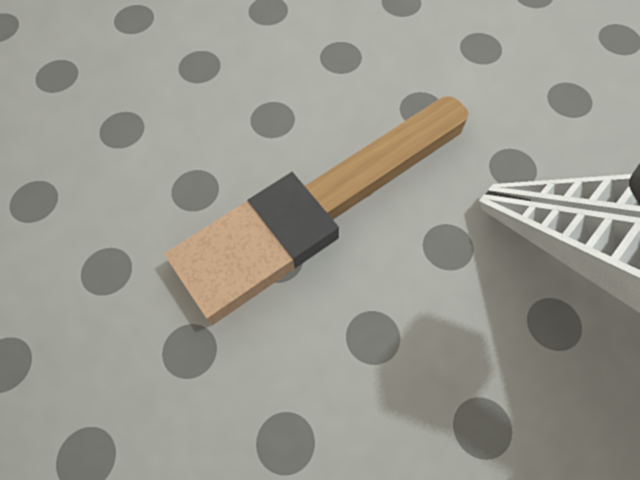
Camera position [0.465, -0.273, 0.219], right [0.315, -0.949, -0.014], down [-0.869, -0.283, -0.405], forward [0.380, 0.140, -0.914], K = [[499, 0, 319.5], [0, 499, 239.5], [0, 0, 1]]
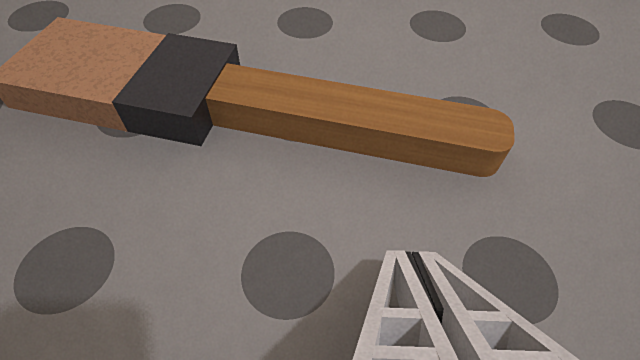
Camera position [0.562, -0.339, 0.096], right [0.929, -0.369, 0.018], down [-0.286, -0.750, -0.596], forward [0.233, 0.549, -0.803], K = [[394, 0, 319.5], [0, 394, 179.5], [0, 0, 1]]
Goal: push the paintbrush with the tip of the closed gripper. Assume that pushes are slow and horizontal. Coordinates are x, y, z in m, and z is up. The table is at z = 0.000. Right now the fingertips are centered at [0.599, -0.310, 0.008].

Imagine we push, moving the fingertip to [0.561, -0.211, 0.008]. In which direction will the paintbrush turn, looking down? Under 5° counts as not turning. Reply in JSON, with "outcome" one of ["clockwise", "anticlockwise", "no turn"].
{"outcome": "no turn"}
